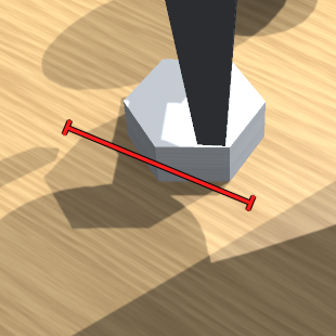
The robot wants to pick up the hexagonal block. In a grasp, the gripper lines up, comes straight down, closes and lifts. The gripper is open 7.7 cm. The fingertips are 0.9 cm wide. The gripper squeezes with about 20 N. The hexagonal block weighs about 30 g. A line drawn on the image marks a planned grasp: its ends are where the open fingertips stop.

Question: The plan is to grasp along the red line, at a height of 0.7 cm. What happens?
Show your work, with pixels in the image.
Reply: Open fingertips: [66, 127] and [250, 203]
Way in: clear.
The fingers overlap it by 1.2 cm from their tips.
They only catch its edge, so the first finger pushes it aside.
Answer: A finger catches its edge, and pushes it aside.
